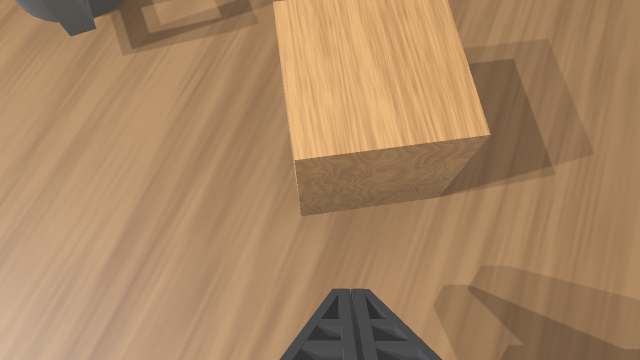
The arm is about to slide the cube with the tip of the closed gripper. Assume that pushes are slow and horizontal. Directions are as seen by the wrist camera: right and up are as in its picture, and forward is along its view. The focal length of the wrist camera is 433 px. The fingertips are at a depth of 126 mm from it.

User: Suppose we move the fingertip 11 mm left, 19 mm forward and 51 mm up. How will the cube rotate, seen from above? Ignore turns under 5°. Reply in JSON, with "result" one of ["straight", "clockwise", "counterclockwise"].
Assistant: {"result": "clockwise"}

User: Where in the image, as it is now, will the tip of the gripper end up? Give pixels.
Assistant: (313, 133)

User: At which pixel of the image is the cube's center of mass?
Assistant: (365, 110)

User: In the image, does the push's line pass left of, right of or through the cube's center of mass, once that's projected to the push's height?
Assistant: Left of it

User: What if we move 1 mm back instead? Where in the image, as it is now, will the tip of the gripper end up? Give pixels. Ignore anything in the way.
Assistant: (350, 303)

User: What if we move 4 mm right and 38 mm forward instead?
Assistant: (353, 274)
